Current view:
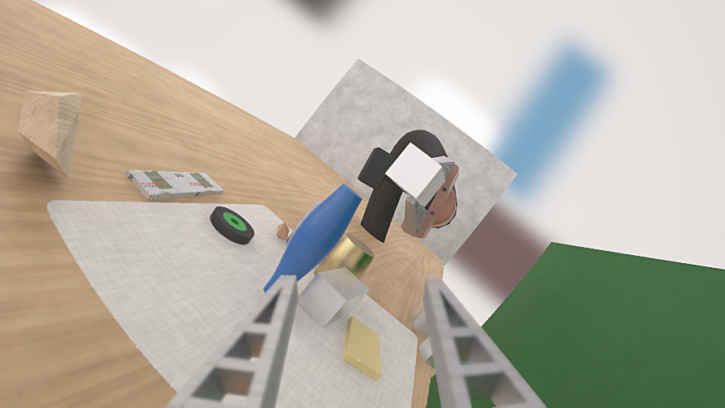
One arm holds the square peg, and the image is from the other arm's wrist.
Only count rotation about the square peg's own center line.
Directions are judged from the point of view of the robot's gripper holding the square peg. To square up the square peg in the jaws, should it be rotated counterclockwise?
no

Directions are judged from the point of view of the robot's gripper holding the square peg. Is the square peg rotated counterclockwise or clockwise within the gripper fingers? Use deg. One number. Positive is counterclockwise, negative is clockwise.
11
